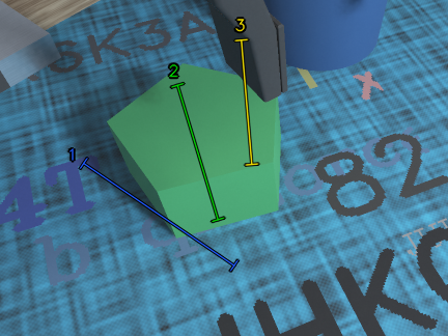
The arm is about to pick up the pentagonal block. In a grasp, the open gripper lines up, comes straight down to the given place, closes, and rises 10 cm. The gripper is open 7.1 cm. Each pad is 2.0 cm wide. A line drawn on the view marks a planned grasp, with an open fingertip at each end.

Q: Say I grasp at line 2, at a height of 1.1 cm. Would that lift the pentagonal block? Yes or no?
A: Yes
